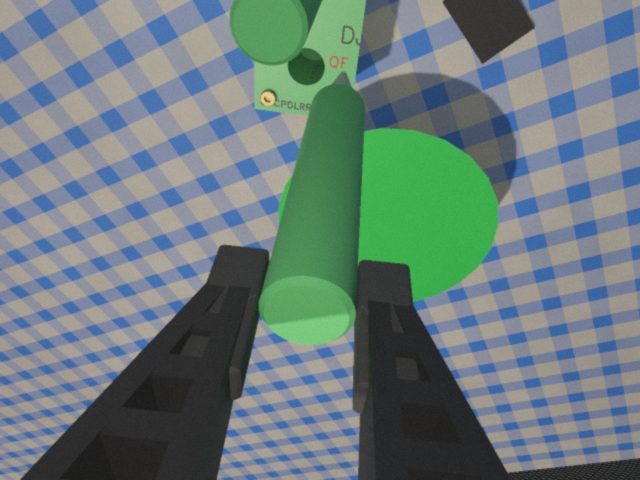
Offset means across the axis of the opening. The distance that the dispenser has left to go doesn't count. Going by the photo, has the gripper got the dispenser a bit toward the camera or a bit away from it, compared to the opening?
A bit toward the camera, 7.9 mm.
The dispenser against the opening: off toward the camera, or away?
toward the camera
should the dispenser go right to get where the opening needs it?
no
